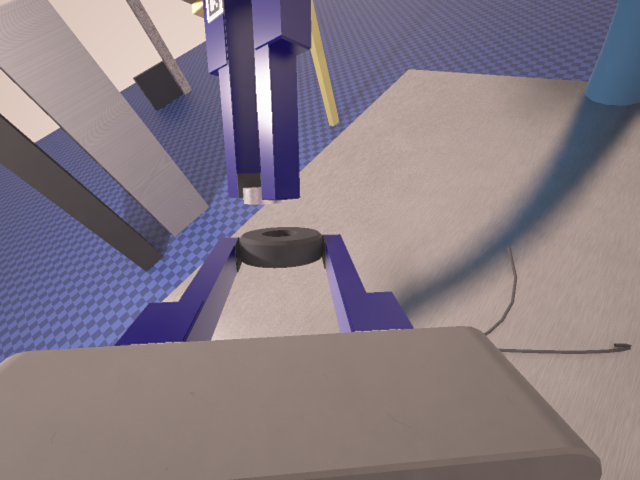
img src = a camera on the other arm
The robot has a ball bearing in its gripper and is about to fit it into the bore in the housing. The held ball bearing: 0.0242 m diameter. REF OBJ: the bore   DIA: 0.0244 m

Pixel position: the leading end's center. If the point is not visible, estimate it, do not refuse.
(263, 202)
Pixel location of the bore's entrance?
(280, 233)
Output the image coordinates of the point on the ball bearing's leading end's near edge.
(263, 204)
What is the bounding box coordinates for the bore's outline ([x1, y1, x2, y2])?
[261, 230, 298, 236]
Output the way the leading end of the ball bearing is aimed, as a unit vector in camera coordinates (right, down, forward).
[0.01, 0.98, 0.21]
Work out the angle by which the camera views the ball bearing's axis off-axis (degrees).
85 degrees
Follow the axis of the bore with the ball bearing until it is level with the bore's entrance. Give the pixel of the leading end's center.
(265, 236)
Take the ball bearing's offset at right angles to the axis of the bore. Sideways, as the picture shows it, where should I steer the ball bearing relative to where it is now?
Further right
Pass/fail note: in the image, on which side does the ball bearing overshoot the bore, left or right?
Left
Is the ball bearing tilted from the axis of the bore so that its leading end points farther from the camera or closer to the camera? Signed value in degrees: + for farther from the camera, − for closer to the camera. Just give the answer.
0
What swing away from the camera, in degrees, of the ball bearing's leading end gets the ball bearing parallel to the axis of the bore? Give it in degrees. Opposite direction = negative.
0
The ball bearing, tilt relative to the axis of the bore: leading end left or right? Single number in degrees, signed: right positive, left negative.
0
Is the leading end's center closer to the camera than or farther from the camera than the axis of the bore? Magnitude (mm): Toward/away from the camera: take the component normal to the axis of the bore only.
Can't tell exactly from this view: probably between 10.0 mm closer and 5.0 mm farther. I'd look again from closer, or from another side.
